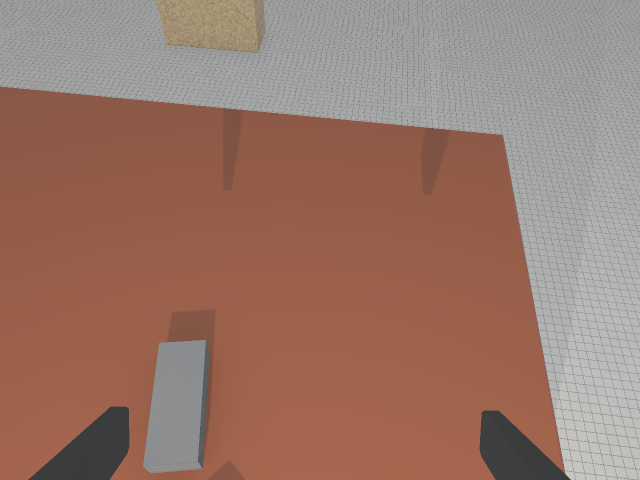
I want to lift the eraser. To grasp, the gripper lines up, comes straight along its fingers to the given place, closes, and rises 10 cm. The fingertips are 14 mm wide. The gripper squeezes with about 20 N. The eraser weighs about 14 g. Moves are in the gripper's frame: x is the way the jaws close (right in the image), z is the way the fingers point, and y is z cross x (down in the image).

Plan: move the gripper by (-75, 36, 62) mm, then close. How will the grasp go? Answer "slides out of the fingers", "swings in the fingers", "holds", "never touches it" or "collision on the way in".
never touches it

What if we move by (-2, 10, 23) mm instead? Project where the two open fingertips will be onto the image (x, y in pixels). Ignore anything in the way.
(148, 422) and (450, 425)

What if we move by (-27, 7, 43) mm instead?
(101, 388) and (372, 391)

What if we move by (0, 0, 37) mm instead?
(166, 377) and (446, 380)

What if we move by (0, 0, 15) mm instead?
(145, 404) and (464, 408)

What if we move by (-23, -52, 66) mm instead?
(128, 230) and (378, 234)

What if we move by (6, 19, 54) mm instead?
(193, 406) and (447, 409)

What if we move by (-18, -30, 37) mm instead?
(115, 297) and (403, 302)

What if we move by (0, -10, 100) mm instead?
(203, 308) and (412, 311)
